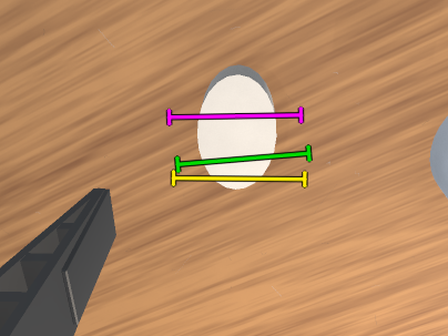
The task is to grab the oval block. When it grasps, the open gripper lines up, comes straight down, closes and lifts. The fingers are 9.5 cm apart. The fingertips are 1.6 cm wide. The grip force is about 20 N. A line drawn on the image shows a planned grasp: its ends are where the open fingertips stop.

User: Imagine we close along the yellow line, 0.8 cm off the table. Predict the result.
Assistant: It slips out as the fingers close.
